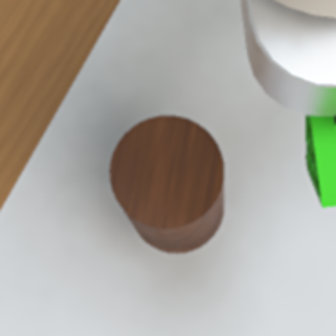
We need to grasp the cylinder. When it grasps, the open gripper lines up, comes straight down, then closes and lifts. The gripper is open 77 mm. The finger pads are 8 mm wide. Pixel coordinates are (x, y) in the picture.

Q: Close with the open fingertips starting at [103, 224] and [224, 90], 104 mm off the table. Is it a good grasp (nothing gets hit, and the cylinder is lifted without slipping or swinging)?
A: No
